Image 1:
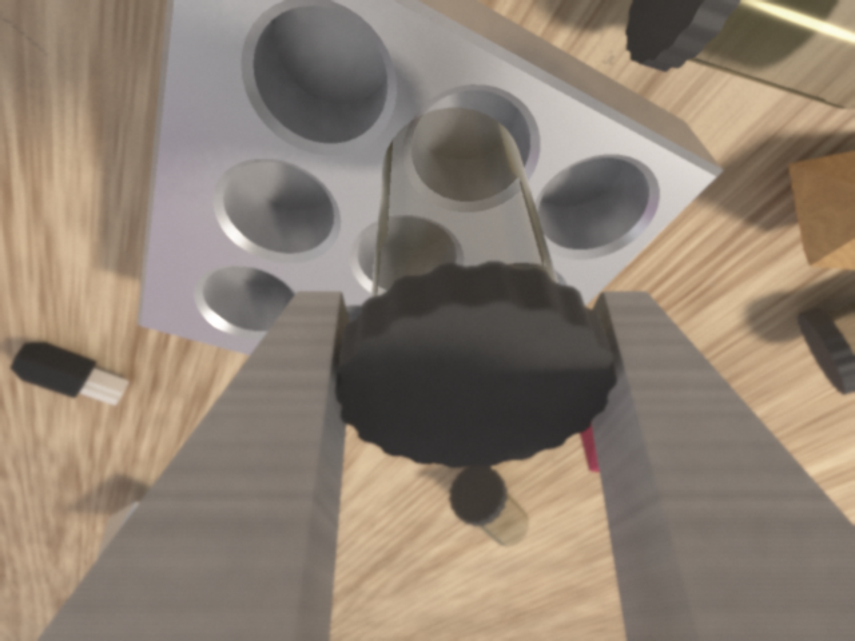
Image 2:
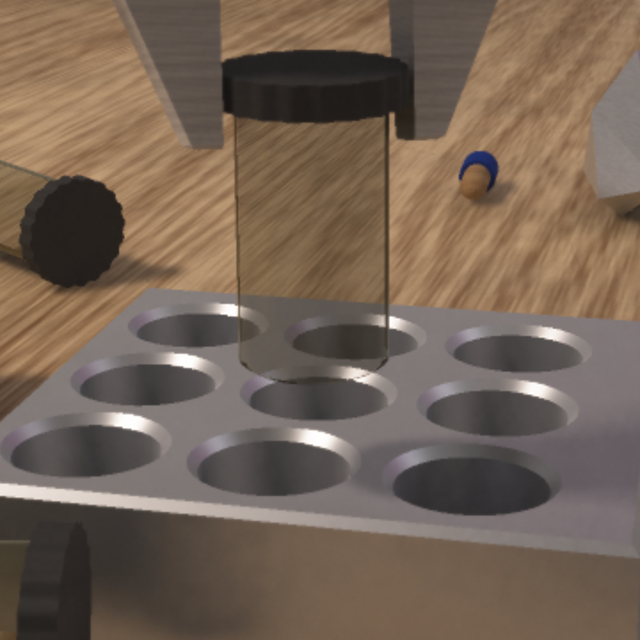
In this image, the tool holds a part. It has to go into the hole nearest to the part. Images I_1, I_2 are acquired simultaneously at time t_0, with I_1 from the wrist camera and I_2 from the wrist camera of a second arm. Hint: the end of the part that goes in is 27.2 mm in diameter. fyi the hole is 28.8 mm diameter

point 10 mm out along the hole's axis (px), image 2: [273, 409]
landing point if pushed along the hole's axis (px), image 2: [314, 473]
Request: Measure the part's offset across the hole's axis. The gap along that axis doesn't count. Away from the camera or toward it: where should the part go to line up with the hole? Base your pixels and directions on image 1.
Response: Away from it
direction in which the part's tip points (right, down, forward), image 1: [-0.02, -0.72, 0.69]
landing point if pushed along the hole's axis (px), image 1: [447, 123]
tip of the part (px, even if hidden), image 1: [451, 174]
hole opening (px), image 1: [471, 154]
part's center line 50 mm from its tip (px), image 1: [471, 376]
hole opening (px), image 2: [274, 460]
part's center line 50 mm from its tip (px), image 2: [311, 88]
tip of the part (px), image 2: [314, 360]
